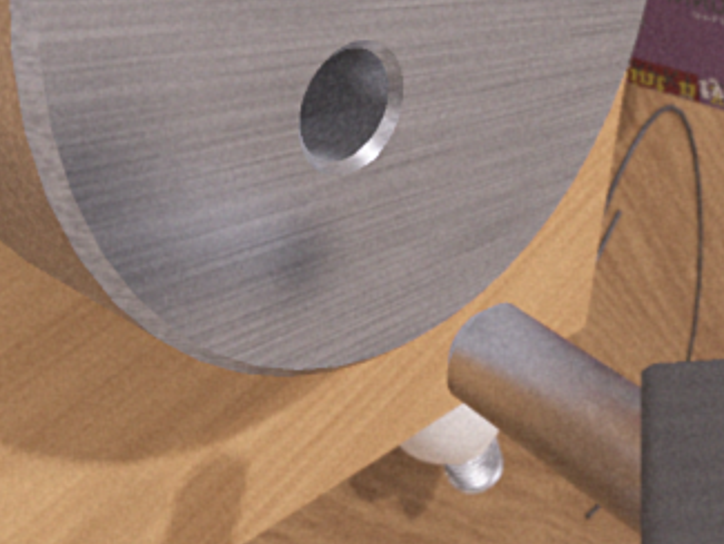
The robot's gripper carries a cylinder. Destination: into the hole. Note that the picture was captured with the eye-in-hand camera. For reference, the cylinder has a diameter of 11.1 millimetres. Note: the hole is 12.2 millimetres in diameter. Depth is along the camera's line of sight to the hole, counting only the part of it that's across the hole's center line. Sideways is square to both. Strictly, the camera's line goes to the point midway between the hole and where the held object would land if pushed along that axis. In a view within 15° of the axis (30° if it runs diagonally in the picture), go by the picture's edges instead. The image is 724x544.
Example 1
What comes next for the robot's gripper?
Tilt the cylinder's rear end 7° up in the image, pivoting on its tip. Move the cylinder 17.2 mm up in the image and 19.4 mm towards the camera. Then slide it straight in.
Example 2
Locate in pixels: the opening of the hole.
[354, 107]
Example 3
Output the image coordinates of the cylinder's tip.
[472, 341]
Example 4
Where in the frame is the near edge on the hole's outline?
[316, 86]
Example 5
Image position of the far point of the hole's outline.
[387, 126]
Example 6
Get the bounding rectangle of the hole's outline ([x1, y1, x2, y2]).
[307, 50, 396, 164]
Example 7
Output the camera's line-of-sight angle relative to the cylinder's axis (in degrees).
59
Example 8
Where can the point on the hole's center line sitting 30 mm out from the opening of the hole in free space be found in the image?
[599, 195]
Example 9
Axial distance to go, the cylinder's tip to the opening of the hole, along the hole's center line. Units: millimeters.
12.5 mm
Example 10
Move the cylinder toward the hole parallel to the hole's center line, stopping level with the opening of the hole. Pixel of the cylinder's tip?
[387, 301]
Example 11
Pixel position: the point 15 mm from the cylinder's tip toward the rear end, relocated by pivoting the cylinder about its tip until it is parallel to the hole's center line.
[588, 396]
